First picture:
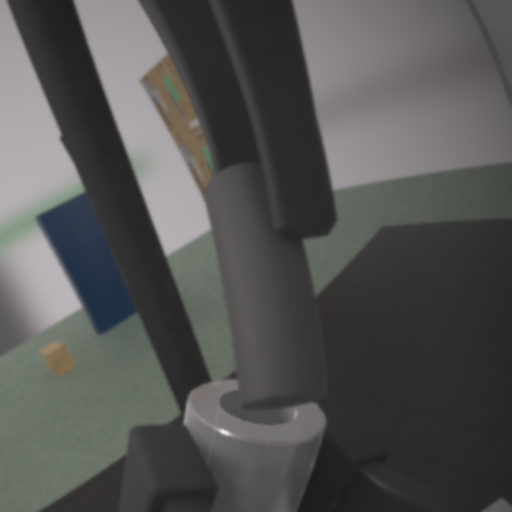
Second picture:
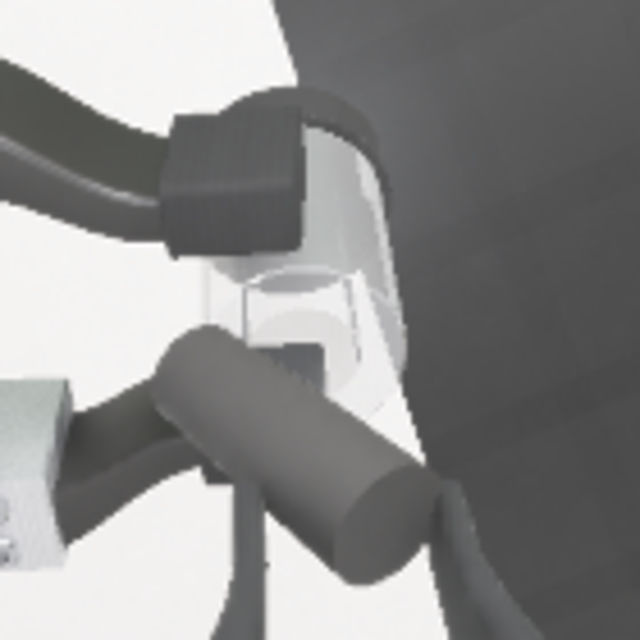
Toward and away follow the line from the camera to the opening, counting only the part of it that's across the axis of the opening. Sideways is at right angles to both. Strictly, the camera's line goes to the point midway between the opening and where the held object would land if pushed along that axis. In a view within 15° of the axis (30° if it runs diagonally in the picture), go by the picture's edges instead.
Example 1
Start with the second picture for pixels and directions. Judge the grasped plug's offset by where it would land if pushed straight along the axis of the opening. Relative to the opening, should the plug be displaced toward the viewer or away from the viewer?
Away from the viewer
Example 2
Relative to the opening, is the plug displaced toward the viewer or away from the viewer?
Toward the viewer
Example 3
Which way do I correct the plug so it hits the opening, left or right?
right
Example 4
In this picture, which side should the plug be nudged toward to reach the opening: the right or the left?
It should be nudged toward the right.
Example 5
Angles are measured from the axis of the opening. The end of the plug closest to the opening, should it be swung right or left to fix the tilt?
It should be swung right.
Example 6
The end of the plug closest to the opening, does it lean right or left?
It leans left.
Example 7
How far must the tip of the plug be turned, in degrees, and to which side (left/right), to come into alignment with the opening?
35 degrees, right
